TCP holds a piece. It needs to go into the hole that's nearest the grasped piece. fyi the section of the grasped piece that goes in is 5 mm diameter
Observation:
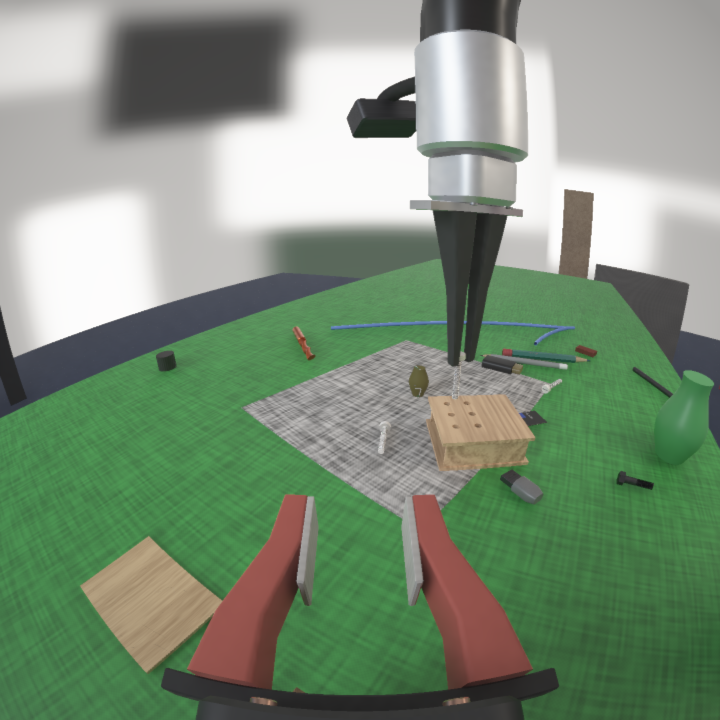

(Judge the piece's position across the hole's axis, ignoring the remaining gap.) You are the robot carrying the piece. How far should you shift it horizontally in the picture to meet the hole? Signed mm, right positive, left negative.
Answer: -1.2 mm
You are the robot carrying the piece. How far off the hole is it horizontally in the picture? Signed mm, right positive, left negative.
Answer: +1.2 mm
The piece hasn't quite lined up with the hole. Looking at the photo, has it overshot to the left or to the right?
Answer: It has overshot to the right.
